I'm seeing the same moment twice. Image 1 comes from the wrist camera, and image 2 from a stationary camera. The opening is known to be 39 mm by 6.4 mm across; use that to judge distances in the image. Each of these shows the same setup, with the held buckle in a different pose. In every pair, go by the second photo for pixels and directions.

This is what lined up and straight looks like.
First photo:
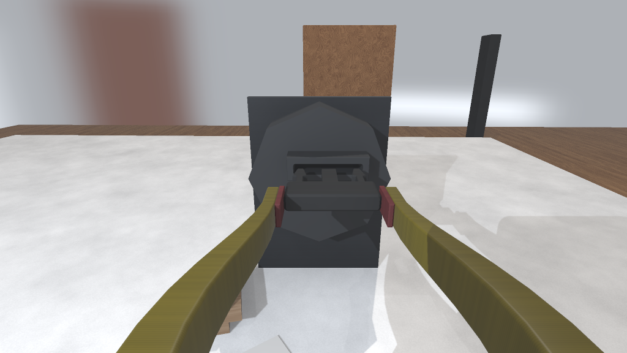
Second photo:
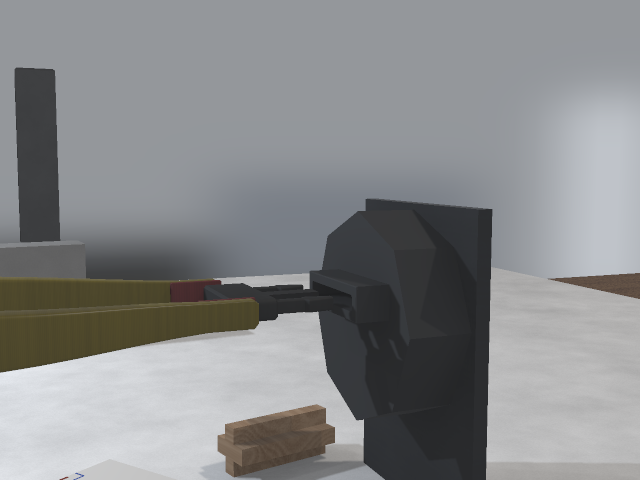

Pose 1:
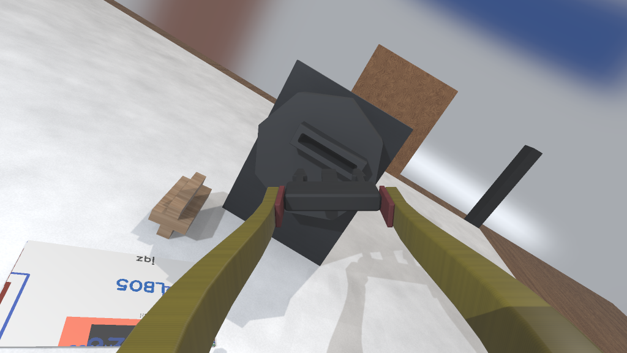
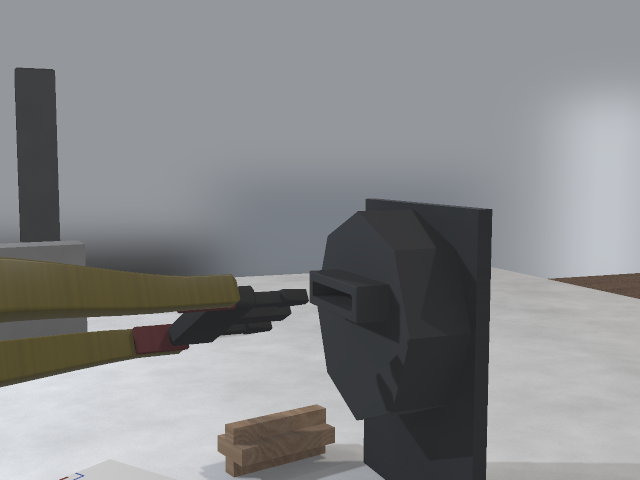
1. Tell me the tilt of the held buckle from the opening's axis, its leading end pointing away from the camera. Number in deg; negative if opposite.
9.9
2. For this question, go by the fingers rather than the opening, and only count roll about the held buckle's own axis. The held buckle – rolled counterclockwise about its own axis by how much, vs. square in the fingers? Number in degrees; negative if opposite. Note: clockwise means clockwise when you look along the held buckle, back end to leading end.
0.0
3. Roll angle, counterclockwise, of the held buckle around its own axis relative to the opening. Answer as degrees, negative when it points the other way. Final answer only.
29.4
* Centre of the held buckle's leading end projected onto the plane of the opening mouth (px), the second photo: [336, 307]

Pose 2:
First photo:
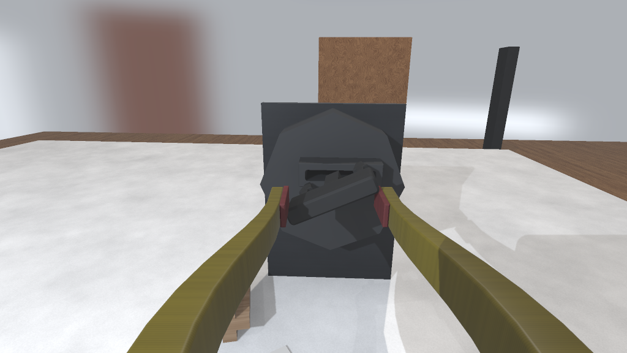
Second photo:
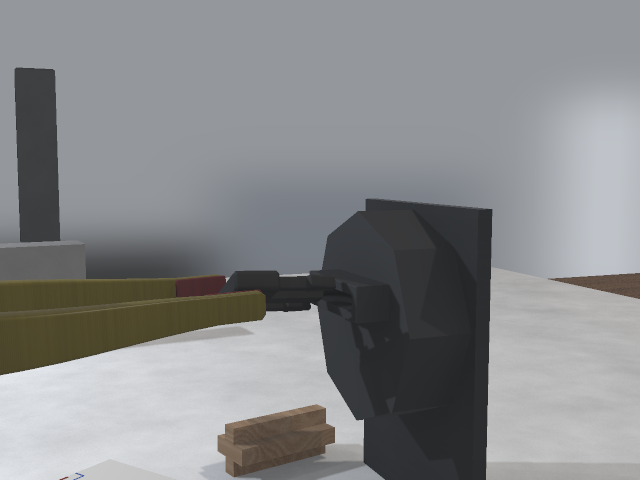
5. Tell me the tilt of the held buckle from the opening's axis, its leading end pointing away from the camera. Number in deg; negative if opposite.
-2.4
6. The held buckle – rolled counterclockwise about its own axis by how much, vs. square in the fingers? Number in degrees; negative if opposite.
24.4
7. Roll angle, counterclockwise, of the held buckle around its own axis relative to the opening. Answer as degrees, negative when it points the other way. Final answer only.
24.8
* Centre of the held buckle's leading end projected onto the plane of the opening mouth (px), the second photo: [327, 293]

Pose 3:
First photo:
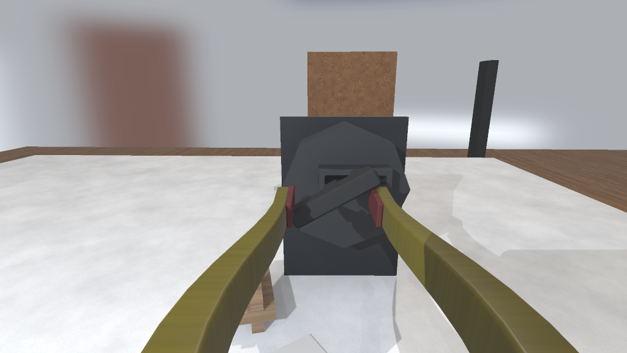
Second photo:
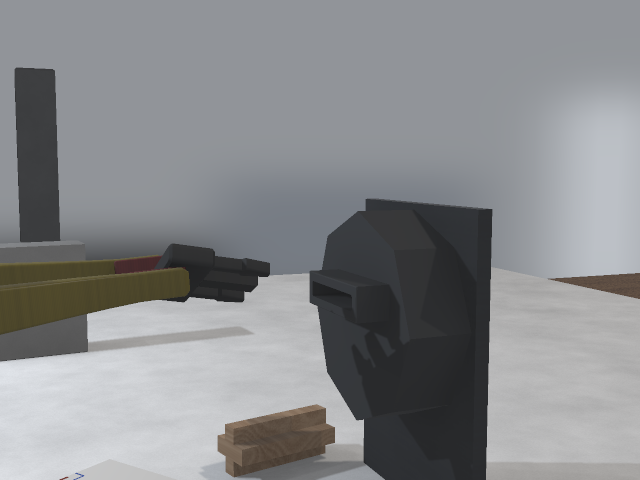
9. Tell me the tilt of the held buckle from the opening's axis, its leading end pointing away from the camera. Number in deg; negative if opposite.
1.1
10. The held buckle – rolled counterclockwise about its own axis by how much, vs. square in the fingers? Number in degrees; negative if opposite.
28.4
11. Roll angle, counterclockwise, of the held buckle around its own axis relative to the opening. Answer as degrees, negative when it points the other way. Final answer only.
28.5
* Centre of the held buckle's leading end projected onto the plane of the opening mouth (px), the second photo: [315, 279]
